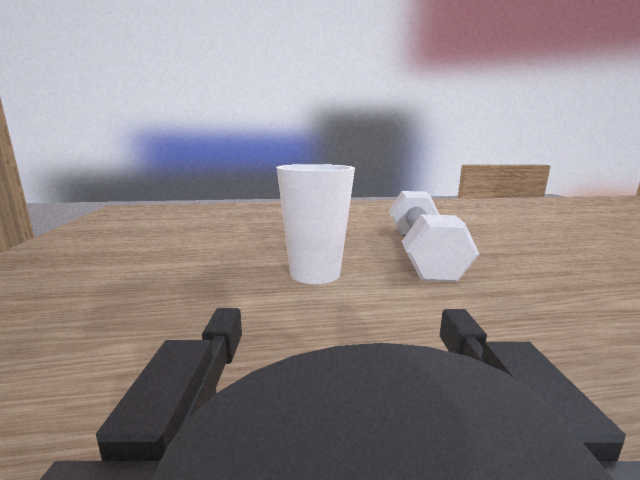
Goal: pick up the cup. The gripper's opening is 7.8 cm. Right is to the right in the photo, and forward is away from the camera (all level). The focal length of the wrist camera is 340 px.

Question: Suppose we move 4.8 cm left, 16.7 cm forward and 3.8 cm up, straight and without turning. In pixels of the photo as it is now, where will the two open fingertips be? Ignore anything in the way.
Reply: (225, 175) and (320, 176)

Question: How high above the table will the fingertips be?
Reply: 8.2 cm

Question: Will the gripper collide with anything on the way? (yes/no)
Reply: yes
